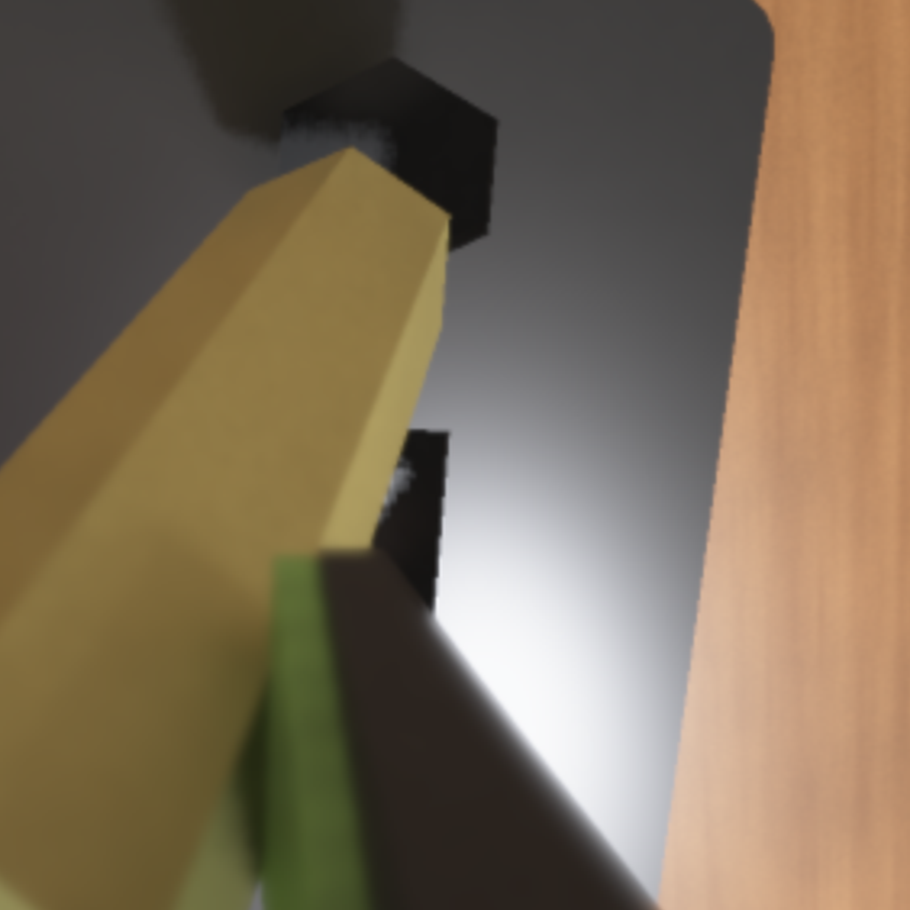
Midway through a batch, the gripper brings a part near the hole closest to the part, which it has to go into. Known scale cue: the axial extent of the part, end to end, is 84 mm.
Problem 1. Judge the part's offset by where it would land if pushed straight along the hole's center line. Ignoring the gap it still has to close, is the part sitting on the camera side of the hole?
No
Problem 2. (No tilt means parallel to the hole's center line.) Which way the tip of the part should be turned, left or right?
It should be turned to the left.
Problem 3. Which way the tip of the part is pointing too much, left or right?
It points too much to the right.
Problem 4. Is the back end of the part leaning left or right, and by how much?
Left, 12°
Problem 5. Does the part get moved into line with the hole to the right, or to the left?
right
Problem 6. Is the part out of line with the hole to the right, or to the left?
left
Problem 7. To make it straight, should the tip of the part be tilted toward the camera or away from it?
The tip should be tilted 8° toward the camera.
